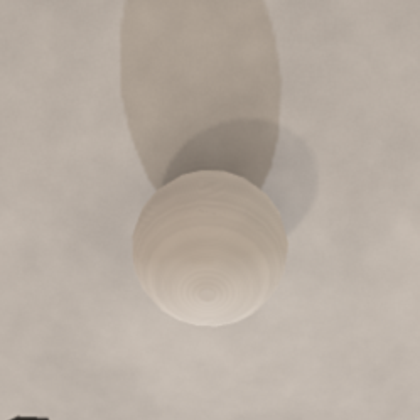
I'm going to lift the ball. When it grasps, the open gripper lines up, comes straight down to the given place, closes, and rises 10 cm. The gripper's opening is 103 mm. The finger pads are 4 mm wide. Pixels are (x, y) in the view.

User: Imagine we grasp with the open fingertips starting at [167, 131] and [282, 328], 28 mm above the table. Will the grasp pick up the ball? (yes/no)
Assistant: yes
